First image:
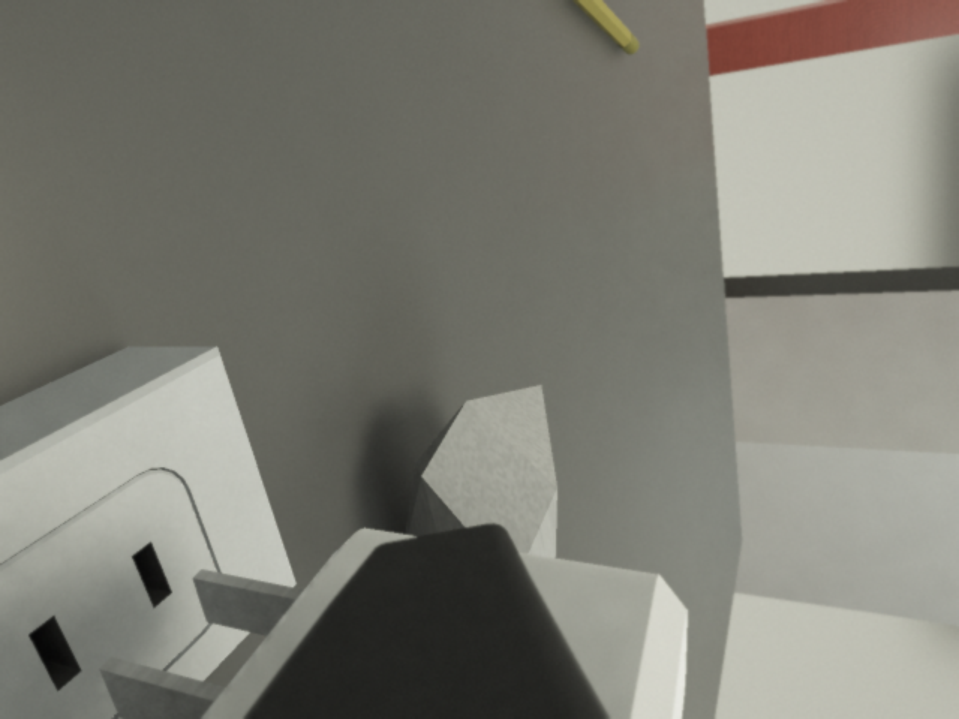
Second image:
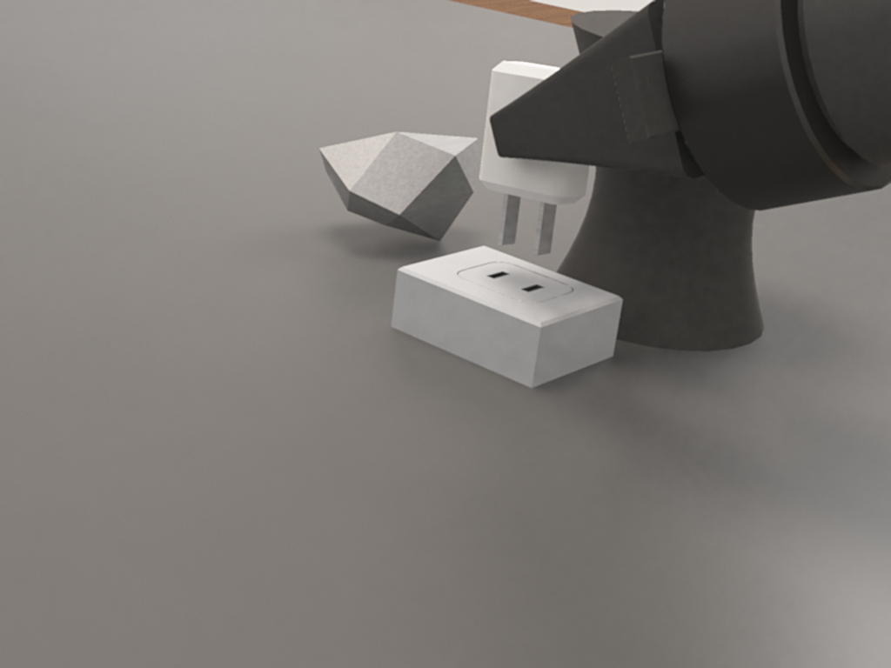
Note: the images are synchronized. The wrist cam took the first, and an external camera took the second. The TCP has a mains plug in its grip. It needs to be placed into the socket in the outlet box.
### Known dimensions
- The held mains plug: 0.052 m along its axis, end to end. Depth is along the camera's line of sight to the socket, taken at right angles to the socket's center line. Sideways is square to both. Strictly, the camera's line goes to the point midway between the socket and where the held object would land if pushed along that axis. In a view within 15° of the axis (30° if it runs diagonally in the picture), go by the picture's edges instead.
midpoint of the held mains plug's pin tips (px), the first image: (160, 637)
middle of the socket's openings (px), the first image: (107, 611)
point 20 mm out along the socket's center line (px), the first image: (239, 645)
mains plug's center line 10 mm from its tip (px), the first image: (238, 656)
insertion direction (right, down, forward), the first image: [-0.89, 0.00, 0.45]
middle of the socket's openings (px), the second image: (515, 281)
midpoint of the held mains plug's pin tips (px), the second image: (523, 249)
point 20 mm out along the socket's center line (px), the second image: (524, 215)
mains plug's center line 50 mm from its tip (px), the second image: (546, 73)
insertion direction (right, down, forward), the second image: [-0.12, 0.92, 0.37]
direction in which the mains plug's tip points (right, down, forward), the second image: [-0.11, 0.96, 0.25]
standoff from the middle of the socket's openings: 10.1 mm
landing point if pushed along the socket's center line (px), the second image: (519, 282)
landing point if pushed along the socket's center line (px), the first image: (97, 620)
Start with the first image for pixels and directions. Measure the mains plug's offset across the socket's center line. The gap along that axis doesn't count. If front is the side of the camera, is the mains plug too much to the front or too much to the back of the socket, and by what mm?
Too much to the front, 0.7 mm.
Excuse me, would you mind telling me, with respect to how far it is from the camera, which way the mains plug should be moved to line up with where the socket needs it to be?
Farther from the camera
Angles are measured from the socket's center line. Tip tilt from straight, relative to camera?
7° toward the camera.
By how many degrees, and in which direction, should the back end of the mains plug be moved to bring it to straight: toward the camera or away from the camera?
7°, toward the camera
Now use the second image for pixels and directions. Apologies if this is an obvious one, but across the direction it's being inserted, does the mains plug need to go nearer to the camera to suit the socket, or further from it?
further
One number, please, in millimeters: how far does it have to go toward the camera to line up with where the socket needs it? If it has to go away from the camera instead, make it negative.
-0.7 mm
